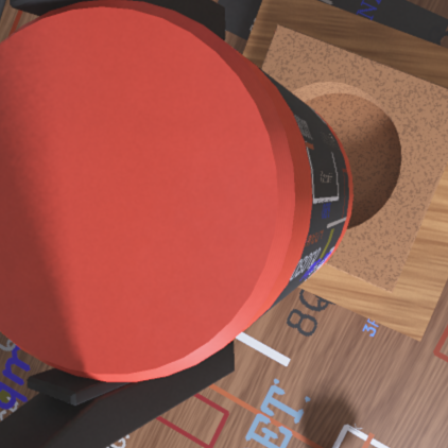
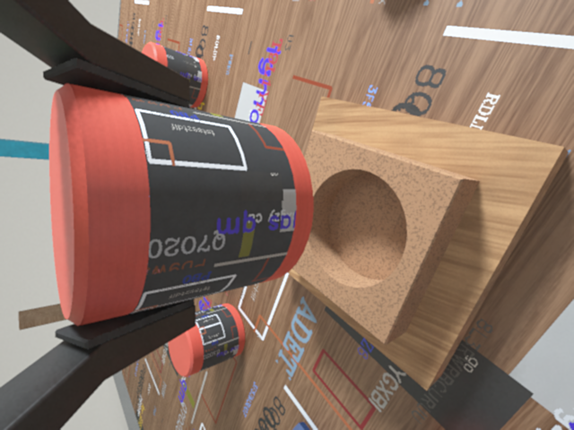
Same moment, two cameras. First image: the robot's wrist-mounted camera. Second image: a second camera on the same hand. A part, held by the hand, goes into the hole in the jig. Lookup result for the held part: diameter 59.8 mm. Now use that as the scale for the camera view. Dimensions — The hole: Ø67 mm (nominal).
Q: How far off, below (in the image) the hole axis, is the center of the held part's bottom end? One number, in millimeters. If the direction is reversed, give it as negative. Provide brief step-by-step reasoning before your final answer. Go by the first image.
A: Leading end at [254, 191], hole at [326, 157]
Gap along the axis ≈ 68.0 mm
Pushed straight in, it lands at [312, 190]
Its miss has a component of 33.2 px toward the bottom of the picture
Scale that way ≈ 2.24 px/mm
Offset = 33.2 / 2.24 = 14.8 mm
=> 14.8
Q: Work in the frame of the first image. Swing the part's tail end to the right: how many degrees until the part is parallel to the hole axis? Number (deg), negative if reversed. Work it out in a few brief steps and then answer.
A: Leading end at [254, 191]
50 mm back along its center line: [154, 193]
If it were straight, that would be at [149, 193]
The difference has a component of 5.1 px to the right
At about 5.06 px/mm, that's 5.1 / 5.06 = 1.0 mm
Its tail end leans asin(1.0 / 50) = 1° that way, so its leading end points to the left
=> -1
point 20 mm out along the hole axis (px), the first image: [315, 154]
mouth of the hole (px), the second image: [349, 228]
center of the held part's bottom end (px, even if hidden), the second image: [261, 203]
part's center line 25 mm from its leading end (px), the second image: [202, 204]
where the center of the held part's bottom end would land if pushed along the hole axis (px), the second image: [359, 202]
